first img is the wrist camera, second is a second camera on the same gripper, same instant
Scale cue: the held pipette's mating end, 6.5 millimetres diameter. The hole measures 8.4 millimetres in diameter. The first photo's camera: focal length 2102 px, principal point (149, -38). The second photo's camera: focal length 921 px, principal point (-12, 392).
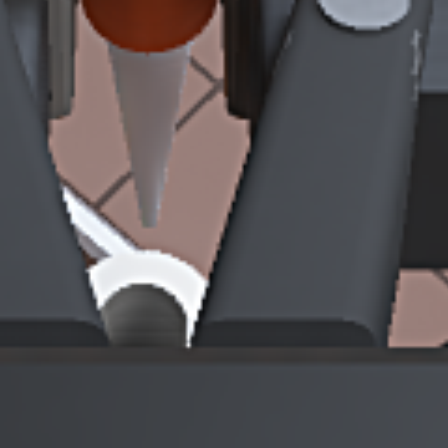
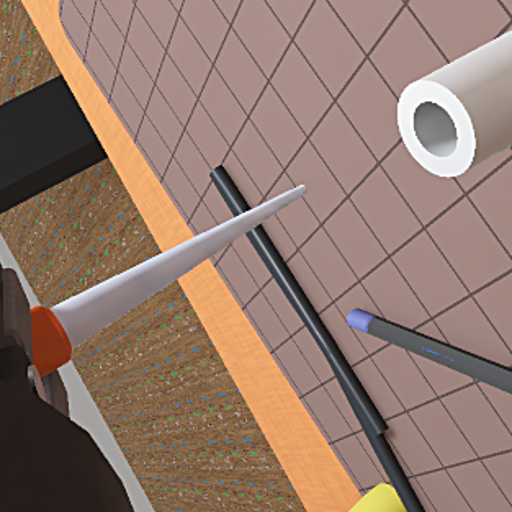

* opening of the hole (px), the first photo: (142, 328)
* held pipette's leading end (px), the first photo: (149, 220)
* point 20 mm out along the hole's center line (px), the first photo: (150, 253)
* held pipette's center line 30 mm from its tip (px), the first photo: (149, 66)
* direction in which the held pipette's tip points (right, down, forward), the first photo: [0.00, 0.47, 0.89]
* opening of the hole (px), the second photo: (434, 129)
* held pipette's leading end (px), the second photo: (304, 188)
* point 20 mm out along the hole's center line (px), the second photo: (317, 193)
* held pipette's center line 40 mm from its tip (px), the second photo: (62, 328)
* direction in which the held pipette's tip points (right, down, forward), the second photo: [0.86, -0.50, 0.09]
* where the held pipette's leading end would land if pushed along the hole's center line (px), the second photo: (420, 125)
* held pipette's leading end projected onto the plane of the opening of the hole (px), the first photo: (141, 298)
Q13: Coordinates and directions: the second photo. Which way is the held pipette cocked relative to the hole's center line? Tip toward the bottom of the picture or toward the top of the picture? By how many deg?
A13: up, 1°
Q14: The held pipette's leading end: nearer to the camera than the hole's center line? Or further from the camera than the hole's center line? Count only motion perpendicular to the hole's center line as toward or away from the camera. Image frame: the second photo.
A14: further
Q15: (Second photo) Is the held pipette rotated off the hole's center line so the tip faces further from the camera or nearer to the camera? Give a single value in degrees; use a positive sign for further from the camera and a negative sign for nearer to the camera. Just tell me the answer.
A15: -2
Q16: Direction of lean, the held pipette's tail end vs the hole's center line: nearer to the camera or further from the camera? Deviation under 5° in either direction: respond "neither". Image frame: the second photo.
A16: neither
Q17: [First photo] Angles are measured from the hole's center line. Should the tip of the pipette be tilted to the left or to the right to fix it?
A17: The tip should be tilted to the left.
